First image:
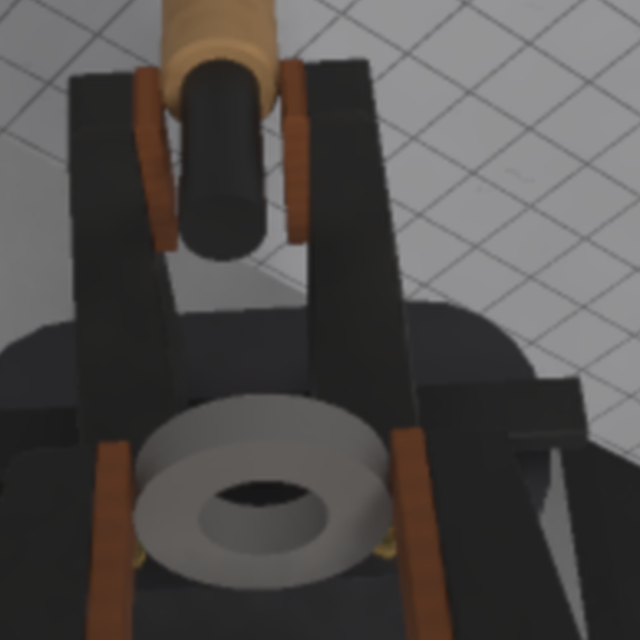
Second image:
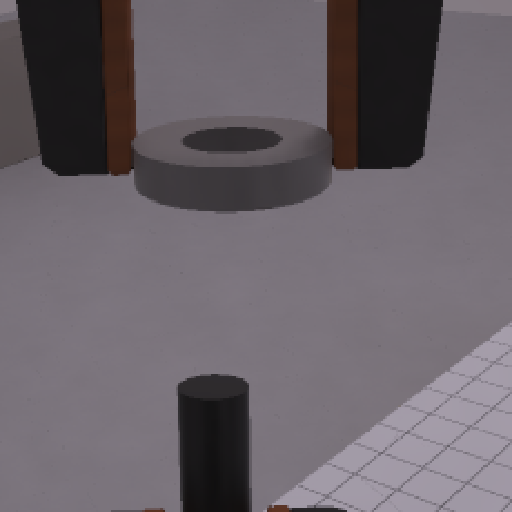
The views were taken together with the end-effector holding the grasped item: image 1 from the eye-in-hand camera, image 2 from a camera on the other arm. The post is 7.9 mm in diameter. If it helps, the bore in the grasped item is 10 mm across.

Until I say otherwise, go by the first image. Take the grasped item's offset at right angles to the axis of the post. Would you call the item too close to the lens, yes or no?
No
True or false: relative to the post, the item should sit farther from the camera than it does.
False
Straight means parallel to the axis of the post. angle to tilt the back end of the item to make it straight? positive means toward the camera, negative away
+7°
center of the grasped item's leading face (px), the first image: (261, 469)
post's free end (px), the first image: (223, 228)
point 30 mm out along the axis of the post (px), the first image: (228, 497)
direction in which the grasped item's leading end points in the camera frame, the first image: [-0.04, -0.67, 0.74]
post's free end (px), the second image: (213, 386)
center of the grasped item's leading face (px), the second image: (232, 182)
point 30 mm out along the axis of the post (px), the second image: (206, 110)
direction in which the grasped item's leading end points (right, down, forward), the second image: [0.03, 0.94, 0.35]
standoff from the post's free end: 23 mm
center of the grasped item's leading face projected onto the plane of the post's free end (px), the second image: (236, 401)
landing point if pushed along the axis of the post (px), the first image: (253, 267)
